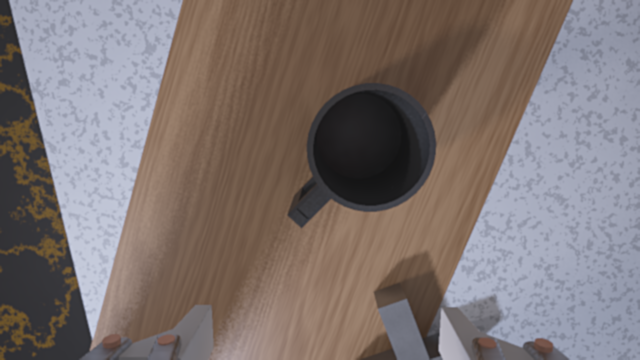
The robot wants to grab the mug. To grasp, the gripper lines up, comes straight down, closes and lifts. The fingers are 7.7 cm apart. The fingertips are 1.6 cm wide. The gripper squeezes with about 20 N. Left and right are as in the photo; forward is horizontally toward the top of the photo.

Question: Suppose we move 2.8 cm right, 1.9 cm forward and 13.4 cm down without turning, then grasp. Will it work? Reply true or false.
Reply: false
